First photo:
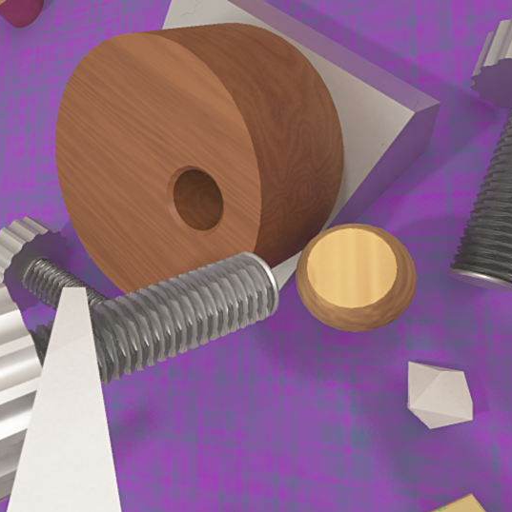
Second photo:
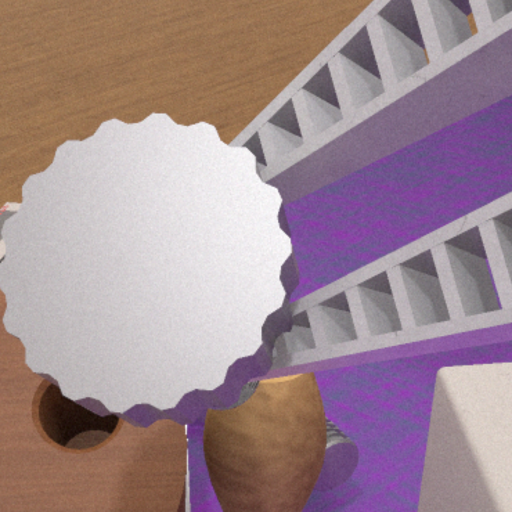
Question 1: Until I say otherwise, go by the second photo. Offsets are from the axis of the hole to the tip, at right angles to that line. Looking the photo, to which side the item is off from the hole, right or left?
Right
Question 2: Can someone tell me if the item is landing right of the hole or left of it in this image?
It's landing right of it.
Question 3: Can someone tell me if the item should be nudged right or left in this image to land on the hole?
It should be nudged left.
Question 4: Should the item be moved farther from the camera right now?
No
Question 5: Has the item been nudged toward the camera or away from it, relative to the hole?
Away from it
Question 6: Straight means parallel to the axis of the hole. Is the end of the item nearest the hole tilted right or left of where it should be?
right
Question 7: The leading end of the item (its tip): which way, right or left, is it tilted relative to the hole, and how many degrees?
Right, 12°
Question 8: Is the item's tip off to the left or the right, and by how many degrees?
The right, 12°
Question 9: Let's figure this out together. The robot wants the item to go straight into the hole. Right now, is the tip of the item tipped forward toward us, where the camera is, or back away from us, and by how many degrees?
Back away from us, 9 degrees.
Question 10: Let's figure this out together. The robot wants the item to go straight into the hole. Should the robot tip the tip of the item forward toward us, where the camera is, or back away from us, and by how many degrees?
Forward toward us, 9 degrees.
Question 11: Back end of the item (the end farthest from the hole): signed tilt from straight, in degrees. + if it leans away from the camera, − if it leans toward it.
-9°
